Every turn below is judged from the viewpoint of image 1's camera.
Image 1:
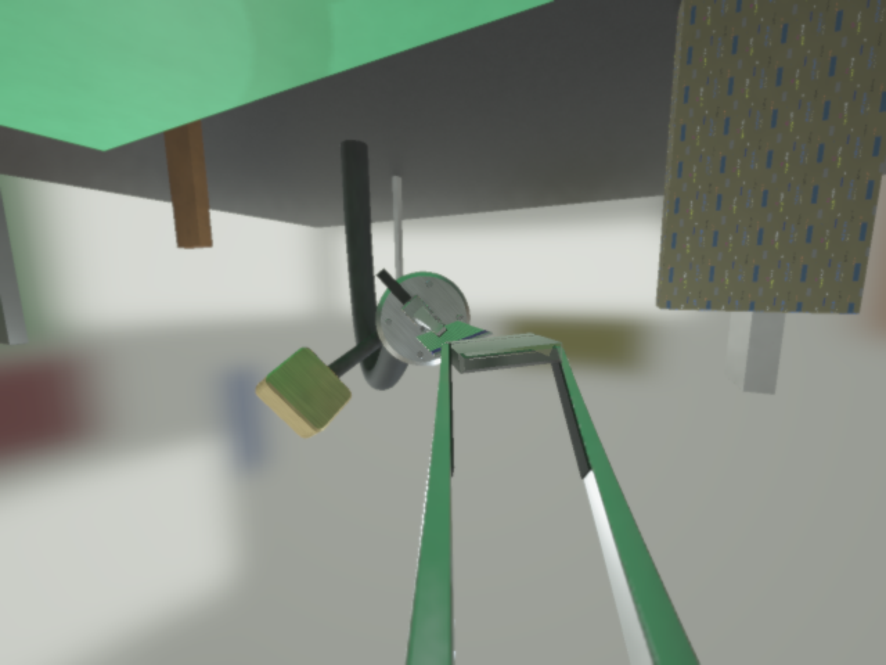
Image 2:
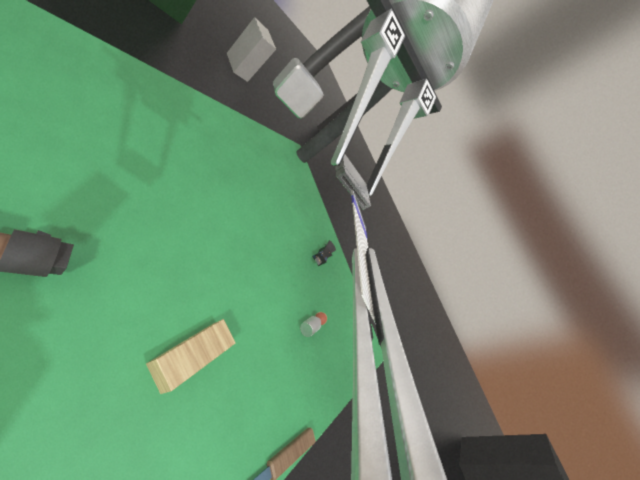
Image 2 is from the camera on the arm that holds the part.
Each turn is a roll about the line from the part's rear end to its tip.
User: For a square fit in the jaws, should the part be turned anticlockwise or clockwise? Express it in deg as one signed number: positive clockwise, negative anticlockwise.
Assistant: -23
